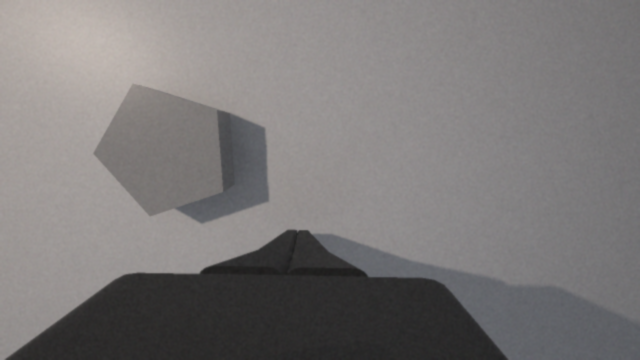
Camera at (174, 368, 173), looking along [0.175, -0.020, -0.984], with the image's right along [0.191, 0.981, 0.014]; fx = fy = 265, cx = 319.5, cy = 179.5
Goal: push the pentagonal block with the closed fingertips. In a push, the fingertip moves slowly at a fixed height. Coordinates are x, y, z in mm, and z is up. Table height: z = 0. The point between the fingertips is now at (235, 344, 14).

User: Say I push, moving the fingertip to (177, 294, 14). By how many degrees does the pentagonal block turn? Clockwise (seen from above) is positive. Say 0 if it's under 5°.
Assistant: 0

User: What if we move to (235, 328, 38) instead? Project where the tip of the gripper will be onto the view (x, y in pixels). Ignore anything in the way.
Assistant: (265, 257)
